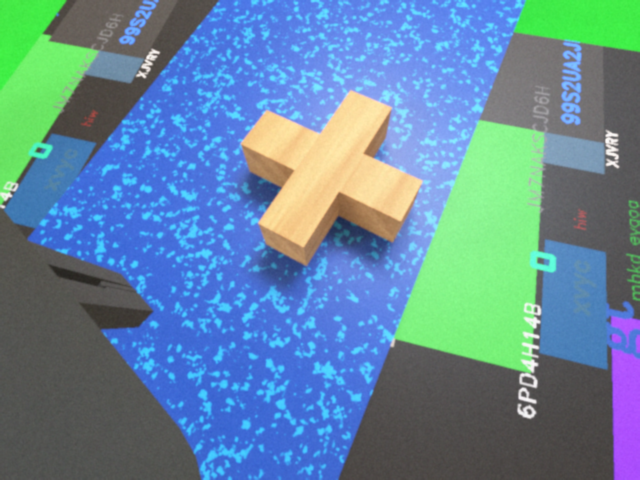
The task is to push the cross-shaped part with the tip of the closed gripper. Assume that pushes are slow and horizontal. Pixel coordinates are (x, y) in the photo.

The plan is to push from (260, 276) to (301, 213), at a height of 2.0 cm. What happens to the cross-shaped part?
It slides along with almost no turn.
